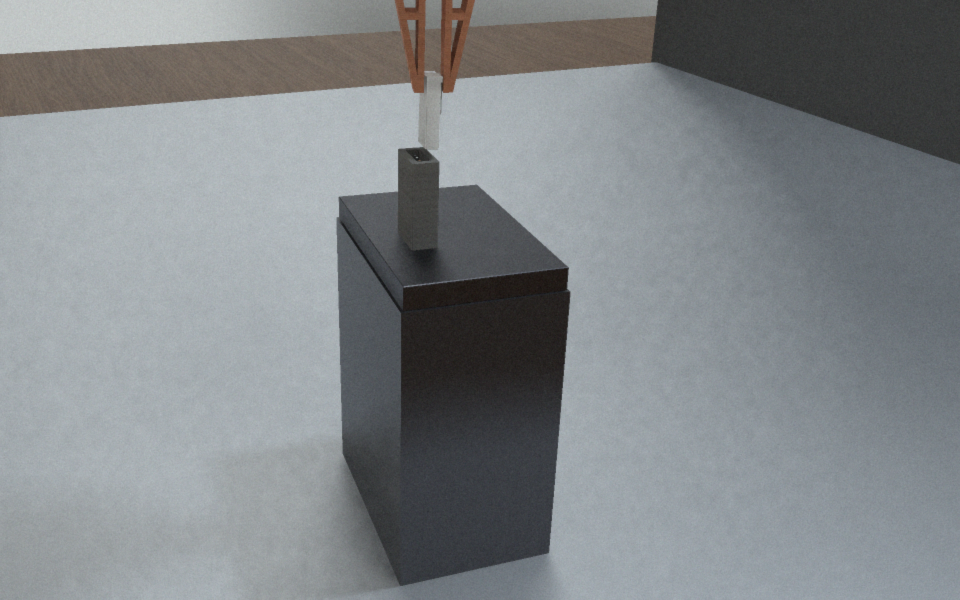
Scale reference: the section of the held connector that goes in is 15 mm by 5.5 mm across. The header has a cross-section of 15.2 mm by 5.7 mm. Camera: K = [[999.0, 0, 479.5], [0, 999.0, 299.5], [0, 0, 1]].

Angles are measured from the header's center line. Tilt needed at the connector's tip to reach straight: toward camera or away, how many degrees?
Away, 5°
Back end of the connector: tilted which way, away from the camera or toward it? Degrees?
Away from the camera, 5°
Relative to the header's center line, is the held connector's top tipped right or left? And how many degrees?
1° right
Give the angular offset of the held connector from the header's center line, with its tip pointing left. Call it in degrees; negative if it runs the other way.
+1
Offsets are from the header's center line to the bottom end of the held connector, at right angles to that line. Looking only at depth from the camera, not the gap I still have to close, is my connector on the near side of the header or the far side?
It's on the far side.
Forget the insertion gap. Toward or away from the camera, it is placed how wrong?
Too far away from the camera
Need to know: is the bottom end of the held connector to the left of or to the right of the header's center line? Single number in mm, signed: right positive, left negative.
+3.8
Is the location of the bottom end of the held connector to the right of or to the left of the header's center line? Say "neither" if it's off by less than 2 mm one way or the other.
Right
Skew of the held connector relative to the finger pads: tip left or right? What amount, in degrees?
2° left
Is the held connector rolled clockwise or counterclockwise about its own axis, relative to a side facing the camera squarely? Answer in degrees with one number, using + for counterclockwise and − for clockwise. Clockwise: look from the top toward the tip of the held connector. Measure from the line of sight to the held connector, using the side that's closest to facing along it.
+11
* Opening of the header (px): (418,155)
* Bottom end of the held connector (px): (428,145)
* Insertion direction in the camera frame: [-0.04, 0.90, 0.43]
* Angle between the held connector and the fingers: 5°
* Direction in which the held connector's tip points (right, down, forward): [-0.05, 0.94, 0.34]
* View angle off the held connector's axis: 79°
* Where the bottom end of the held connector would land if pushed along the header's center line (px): (428,153)
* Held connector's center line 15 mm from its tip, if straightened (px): (428,107)
